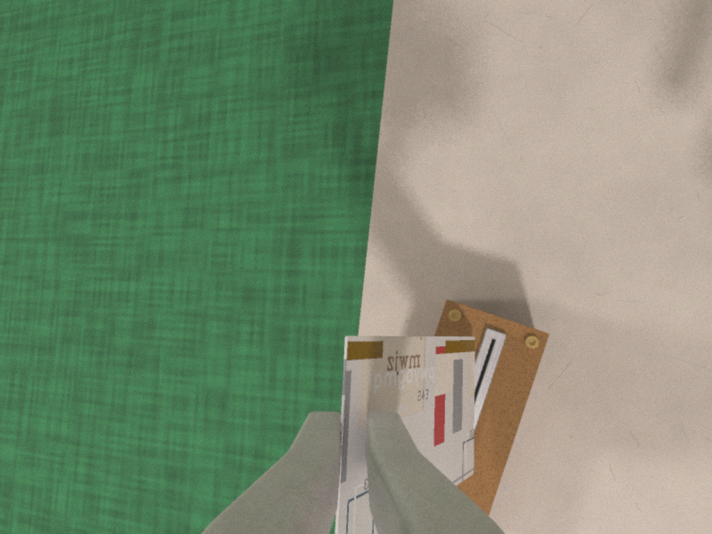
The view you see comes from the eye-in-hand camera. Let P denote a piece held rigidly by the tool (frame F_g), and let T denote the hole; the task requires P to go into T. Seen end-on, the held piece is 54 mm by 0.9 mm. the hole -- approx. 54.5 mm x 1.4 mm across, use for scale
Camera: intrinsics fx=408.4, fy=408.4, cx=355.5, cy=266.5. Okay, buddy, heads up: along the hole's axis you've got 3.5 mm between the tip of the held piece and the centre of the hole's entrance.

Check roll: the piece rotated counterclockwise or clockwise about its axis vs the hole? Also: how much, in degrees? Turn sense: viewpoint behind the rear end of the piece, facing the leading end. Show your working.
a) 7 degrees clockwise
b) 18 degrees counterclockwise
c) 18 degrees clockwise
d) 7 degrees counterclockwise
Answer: Across its leading end, its midline runs from (472, 469) to (474, 340)
Matched to the hole, that would run from (454, 461) to (492, 344)
So it's rolled about 18° counterclockwise
=> b
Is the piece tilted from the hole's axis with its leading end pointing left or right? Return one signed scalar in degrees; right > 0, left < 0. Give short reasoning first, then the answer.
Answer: Leading end at (473, 403)
50 mm back along its center line: (413, 423)
If it were straight, that would be at (475, 442)
The difference has a component of 62.6 px left
At about 3.39 px/mm, that's 62.6 / 3.39 = 18.5 mm
Its rear end leans asin(18.5 / 50) = 22° that way, so its leading end points right
=> 22
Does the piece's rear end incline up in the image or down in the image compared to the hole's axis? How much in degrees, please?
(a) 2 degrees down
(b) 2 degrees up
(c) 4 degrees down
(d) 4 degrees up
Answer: d
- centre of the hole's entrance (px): (473, 401)
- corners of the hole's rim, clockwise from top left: (491, 340), (495, 341), (455, 461), (451, 460)
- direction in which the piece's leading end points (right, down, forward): [0.60, 0.14, 0.79]
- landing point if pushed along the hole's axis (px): (473, 401)
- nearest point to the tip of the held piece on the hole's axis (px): (473, 403)
